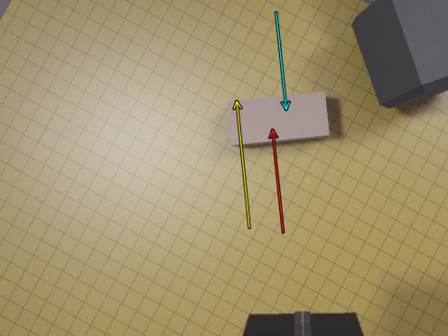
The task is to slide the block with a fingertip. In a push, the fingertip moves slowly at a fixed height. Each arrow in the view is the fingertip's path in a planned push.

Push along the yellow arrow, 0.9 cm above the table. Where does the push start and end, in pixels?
From [249, 228] to [236, 101]

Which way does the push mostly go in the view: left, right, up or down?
up

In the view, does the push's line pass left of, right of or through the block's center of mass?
Left of it

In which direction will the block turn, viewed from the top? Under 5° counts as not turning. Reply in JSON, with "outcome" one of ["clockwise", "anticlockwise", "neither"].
{"outcome": "clockwise"}
